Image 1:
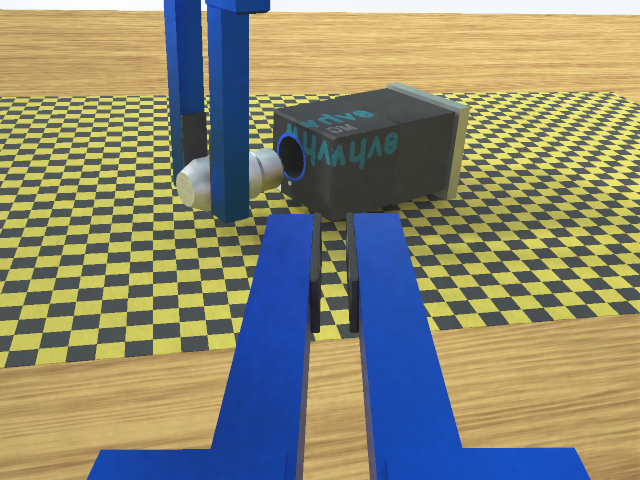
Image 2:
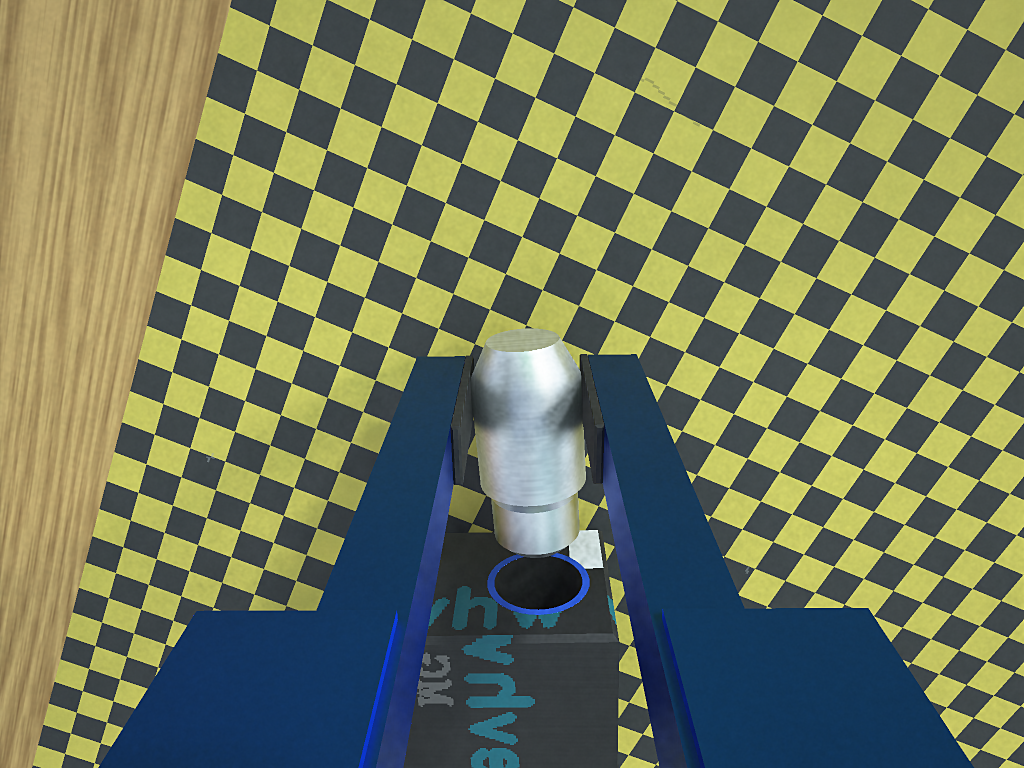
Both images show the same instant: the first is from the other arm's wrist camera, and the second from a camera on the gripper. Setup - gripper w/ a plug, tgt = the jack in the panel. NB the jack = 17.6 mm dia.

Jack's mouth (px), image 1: x=291, y=157
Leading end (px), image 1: x=275, y=166
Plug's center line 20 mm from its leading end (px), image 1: x=234, y=177
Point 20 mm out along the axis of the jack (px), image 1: x=250, y=166
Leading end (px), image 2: x=537, y=540
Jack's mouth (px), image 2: x=538, y=581
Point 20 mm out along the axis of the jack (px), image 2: x=535, y=493
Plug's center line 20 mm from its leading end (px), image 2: x=530, y=450
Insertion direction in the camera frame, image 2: [0.04, 0.93, 0.37]
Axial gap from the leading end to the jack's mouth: 7.7 mm
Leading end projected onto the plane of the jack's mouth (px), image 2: x=538, y=572
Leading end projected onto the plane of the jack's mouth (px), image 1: x=290, y=163
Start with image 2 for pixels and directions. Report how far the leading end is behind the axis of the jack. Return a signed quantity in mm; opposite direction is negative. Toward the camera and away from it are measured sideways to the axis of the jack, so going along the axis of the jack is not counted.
2.7
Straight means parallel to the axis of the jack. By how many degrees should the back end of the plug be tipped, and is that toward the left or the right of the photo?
2°, toward the right.
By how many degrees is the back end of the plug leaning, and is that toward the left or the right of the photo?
2°, toward the left.
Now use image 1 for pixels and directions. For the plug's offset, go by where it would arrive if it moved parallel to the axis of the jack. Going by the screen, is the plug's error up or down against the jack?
The error is down on the screen.
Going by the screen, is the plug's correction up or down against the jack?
The correction is up on the screen.
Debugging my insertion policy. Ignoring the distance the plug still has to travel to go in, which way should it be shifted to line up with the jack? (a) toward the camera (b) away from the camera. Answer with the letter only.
a
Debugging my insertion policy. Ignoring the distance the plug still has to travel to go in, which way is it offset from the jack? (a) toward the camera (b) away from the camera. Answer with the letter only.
b
